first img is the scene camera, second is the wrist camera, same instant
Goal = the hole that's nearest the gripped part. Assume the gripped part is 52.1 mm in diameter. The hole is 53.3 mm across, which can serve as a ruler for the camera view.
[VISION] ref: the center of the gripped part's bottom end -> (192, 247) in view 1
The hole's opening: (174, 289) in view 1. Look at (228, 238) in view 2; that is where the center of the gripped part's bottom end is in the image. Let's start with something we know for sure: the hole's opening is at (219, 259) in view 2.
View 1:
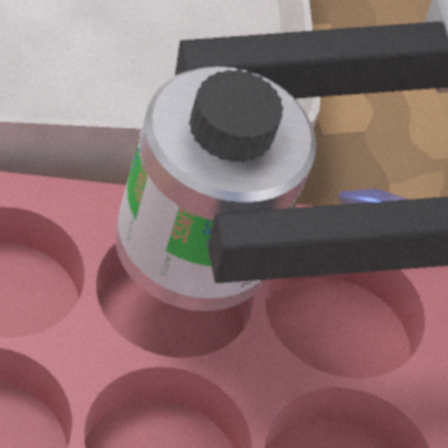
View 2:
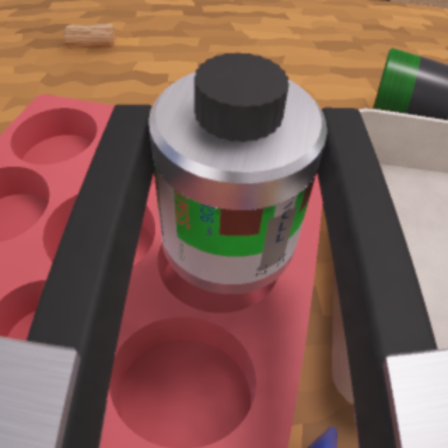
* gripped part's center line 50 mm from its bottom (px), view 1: (222, 154)
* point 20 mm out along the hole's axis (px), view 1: (182, 256)
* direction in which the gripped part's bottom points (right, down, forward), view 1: [-0.07, 0.63, 0.77]
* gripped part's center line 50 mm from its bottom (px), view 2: (236, 144)
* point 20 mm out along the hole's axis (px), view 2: (220, 230)
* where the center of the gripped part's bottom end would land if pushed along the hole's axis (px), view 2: (226, 266)
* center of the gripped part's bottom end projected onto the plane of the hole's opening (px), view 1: (184, 280)
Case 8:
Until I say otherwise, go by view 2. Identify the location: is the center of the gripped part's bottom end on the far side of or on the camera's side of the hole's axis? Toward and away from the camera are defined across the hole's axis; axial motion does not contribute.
camera's side
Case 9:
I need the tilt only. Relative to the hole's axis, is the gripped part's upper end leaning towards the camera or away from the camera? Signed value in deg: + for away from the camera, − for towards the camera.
-3
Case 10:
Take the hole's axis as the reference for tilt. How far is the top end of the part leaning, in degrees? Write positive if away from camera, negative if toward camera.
-3°
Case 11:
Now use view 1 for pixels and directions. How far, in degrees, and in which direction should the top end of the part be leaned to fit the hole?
3° to the left
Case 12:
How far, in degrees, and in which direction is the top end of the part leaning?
3° to the right
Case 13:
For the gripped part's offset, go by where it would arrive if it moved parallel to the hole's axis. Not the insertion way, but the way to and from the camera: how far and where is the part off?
4.4 mm too far from the camera
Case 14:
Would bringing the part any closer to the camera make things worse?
No
